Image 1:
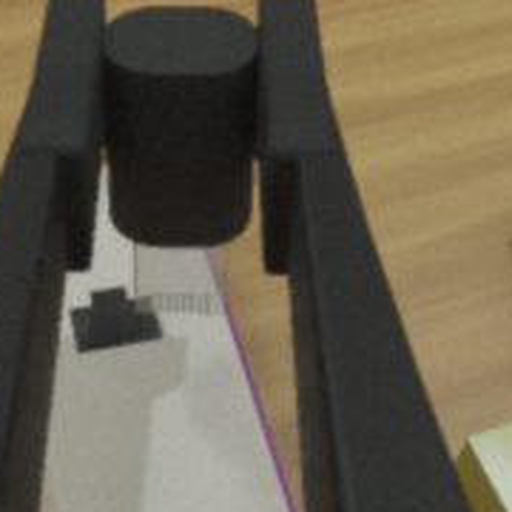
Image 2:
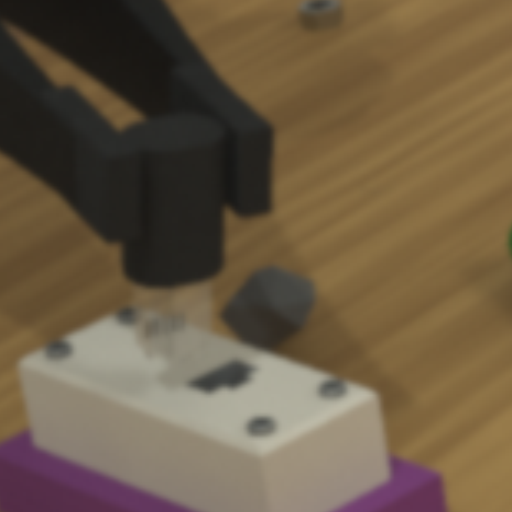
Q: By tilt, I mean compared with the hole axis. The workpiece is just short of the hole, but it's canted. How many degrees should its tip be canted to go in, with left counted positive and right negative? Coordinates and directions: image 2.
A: -9°

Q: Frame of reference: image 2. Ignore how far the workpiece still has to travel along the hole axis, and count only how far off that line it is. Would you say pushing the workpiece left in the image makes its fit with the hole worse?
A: Yes

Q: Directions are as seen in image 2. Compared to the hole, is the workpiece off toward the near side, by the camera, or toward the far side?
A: Toward the near side, 2 mm.

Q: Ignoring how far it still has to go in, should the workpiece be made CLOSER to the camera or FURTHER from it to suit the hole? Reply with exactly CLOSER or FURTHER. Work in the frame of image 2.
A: FURTHER

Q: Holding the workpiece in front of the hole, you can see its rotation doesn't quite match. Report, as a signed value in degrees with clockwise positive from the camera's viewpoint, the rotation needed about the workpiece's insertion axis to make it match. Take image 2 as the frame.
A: -16 degrees

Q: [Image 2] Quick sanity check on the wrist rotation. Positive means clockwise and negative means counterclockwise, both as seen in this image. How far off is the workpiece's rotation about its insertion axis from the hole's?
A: 16°

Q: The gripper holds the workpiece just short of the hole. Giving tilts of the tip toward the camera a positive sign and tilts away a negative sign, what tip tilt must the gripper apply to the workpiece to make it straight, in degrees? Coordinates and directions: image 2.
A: +5°

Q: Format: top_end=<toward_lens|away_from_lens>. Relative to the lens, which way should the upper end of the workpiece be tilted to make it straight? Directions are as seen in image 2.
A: top_end=away_from_lens
